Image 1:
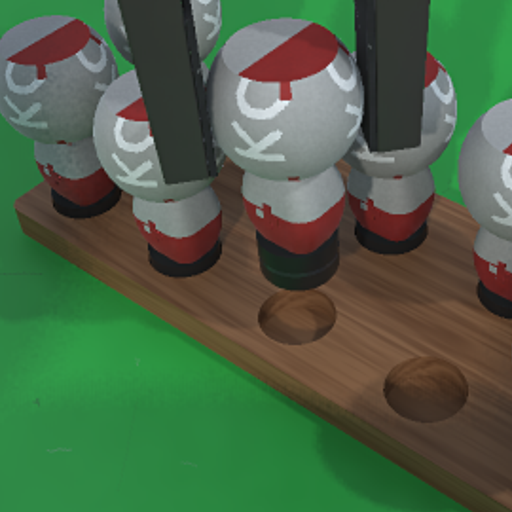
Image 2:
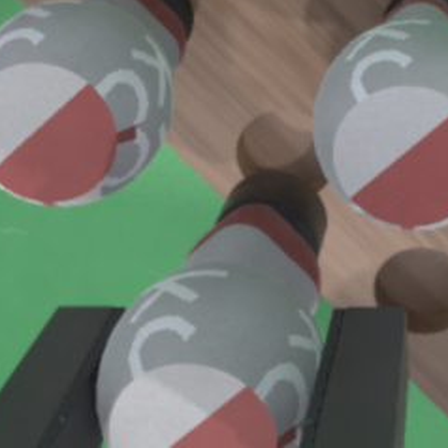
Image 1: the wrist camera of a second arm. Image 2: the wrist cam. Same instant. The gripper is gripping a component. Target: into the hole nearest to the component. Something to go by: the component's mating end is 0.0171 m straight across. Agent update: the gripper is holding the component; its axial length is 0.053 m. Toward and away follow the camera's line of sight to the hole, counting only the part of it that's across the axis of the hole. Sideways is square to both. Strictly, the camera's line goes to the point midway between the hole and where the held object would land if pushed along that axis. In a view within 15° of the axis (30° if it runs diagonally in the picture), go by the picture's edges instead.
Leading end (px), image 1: [300, 264]
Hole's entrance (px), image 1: [297, 315]
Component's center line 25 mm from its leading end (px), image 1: [291, 172]
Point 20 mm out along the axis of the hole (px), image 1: [290, 251]
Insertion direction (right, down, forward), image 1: [0.05, 0.71, 0.71]
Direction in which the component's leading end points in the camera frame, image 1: [0.05, 0.71, 0.71]
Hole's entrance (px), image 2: [286, 156]
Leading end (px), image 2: [276, 215]
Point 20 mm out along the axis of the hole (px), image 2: [263, 213]
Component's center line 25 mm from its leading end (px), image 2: [243, 304]
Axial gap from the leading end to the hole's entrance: 17.5 mm
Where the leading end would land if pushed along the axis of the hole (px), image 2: [295, 165]
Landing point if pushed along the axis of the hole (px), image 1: [305, 319]
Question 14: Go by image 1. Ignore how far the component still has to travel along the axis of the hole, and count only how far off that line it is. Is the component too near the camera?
Yes
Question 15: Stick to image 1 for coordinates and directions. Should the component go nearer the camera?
No
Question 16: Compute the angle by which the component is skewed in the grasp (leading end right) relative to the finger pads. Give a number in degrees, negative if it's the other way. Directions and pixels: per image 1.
0
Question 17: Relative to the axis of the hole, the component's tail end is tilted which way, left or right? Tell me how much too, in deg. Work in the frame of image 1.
0°
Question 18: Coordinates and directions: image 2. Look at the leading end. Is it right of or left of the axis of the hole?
Right
